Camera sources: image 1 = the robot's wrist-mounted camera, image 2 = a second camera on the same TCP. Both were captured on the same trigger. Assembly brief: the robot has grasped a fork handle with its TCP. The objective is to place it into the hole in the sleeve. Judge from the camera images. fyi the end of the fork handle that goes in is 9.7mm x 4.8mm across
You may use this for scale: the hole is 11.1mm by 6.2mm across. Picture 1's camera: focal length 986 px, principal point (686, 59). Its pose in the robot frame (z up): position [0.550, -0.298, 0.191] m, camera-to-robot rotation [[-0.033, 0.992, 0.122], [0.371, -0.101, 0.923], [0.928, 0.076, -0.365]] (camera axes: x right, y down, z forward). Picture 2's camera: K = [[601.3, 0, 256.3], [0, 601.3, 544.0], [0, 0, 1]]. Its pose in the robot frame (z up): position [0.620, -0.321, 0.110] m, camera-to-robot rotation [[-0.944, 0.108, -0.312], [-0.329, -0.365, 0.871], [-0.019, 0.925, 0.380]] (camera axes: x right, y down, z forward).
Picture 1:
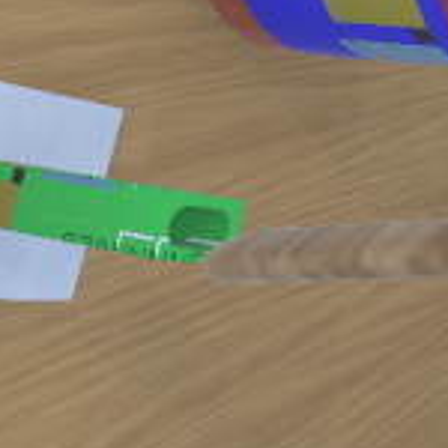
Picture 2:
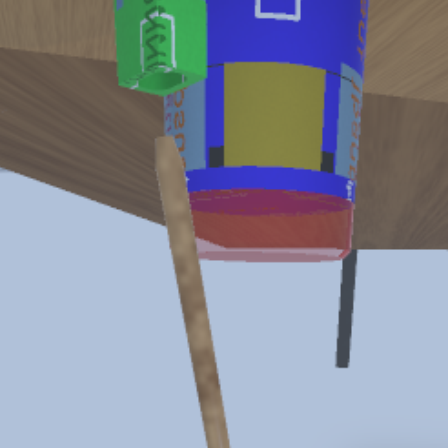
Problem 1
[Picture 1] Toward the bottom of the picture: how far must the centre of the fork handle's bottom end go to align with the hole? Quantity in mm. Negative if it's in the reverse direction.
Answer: -3
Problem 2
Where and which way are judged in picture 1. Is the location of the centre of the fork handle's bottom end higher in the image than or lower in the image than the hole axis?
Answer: Lower
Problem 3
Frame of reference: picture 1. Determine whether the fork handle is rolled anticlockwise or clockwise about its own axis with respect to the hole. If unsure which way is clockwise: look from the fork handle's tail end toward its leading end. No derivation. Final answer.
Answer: Anticlockwise
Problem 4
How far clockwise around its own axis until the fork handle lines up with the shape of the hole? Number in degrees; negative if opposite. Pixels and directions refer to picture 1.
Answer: 34
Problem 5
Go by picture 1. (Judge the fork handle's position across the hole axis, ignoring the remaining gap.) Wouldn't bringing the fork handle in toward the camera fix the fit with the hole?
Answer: No
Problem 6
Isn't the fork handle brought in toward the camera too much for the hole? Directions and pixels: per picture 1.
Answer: Yes
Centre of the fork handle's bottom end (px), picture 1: (217, 257)
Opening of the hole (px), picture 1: (200, 228)
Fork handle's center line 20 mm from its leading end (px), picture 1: (335, 252)
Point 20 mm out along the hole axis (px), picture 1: (308, 248)
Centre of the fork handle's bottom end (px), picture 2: (164, 138)
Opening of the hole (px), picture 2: (161, 81)
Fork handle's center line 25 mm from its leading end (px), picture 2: (192, 294)
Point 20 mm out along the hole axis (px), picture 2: (166, 211)
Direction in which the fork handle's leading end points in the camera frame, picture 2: [-0.14, -0.88, -0.46]
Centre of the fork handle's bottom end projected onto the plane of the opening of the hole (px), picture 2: (162, 69)
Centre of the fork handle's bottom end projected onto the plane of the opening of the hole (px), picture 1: (164, 247)
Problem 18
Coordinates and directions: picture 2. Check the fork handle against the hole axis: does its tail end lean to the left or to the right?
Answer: Right
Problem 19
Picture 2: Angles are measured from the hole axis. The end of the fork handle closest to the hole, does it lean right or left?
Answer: It leans left.
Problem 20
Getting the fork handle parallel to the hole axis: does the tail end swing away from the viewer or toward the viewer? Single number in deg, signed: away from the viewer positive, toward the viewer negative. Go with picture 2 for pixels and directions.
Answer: -4
